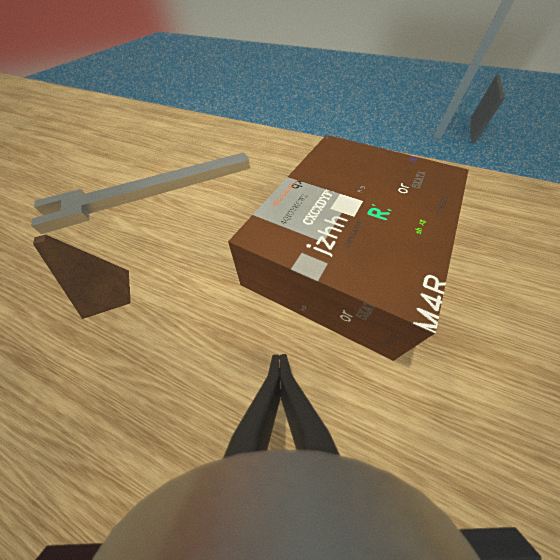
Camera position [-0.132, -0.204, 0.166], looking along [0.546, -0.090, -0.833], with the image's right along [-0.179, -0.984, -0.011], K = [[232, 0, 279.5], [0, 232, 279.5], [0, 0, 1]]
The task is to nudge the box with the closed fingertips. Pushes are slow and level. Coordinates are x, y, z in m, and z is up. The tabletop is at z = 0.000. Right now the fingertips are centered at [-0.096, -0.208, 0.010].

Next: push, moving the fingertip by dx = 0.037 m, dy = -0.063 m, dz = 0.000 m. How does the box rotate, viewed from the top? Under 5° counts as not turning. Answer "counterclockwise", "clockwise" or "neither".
counterclockwise

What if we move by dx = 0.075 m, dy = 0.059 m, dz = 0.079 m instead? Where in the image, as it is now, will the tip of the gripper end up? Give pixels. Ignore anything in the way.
[140, 202]

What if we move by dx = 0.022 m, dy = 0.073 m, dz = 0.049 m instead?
[124, 325]

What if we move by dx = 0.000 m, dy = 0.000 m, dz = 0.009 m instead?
[279, 362]

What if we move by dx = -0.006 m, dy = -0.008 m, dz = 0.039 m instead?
[297, 356]

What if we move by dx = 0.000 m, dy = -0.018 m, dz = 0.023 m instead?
[310, 350]
